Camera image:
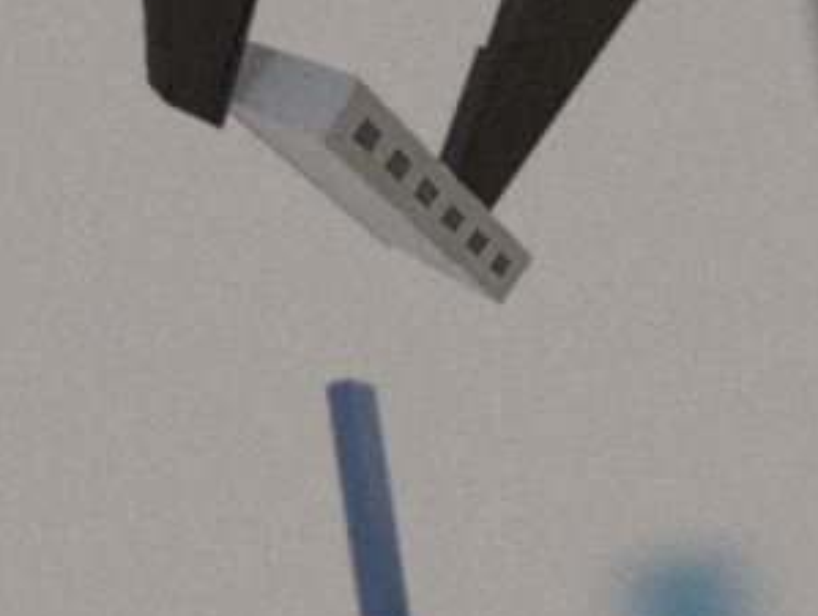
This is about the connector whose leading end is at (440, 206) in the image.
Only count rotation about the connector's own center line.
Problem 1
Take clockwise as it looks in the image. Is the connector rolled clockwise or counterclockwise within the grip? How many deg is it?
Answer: Clockwise, 16°
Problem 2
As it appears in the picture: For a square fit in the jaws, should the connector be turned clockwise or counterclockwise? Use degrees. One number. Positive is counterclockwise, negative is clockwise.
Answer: 16
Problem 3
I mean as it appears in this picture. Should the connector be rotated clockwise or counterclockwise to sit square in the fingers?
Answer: Counterclockwise
